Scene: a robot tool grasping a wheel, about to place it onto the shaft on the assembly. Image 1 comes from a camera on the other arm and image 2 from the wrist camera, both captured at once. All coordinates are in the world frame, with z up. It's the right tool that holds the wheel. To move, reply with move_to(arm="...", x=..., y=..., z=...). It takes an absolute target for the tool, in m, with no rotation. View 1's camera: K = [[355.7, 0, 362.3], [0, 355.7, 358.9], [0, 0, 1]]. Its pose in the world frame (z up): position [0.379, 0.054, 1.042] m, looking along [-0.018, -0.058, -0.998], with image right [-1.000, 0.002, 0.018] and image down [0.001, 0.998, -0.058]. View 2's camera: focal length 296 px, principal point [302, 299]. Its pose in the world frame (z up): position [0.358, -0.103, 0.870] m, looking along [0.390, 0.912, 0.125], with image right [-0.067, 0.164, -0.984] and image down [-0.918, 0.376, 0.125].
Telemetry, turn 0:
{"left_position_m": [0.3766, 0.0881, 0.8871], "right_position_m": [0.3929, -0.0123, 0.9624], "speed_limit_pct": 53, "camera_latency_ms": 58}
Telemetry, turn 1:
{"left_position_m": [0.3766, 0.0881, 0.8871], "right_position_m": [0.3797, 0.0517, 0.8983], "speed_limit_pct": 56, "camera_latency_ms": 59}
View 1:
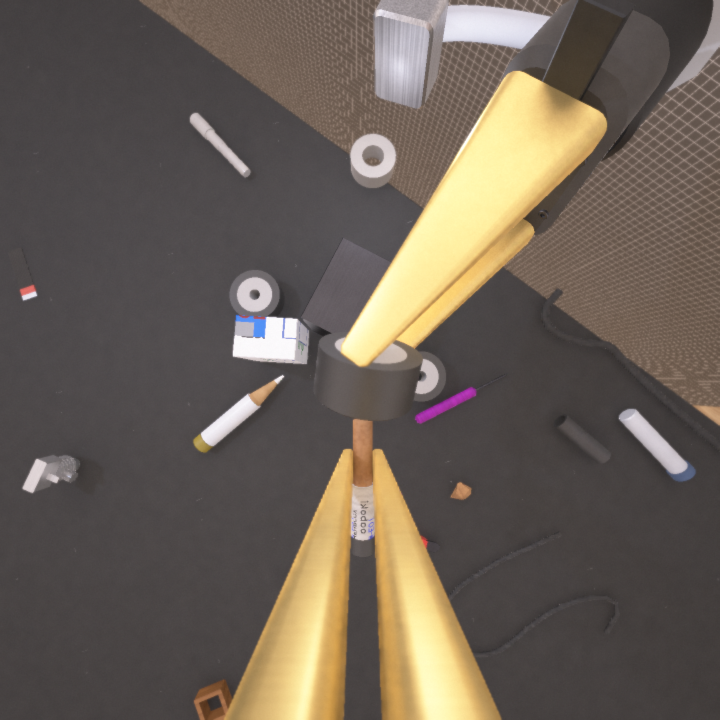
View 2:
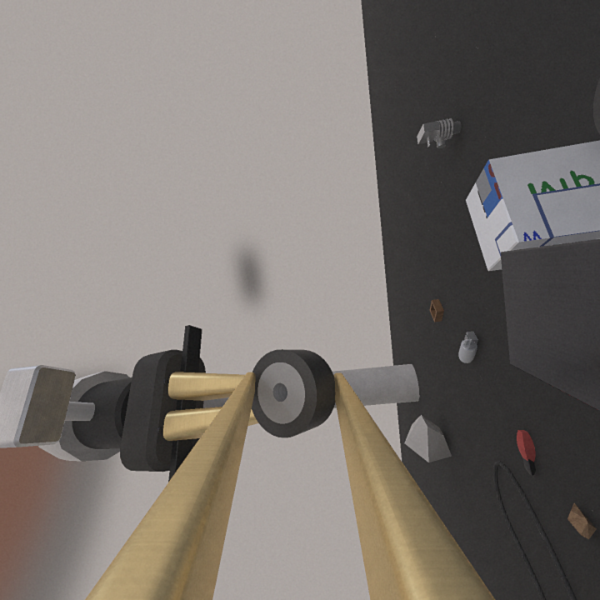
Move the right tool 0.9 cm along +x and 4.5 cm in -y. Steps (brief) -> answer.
Now at [0.3797, 0.0517, 0.8983]
Move by [0.0090, -0.0450, 0.0000]
x: 0.3797 + 0.0090 = 0.3887
y: 0.0517 - 0.0450 = 0.0067
z: 0.8983 + 0.0000 = 0.8983
Final answer: move_to(arm="right", x=0.3887, y=0.0067, z=0.8983)
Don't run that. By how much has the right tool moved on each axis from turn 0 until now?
[-0.0132, 0.0640, -0.0641]
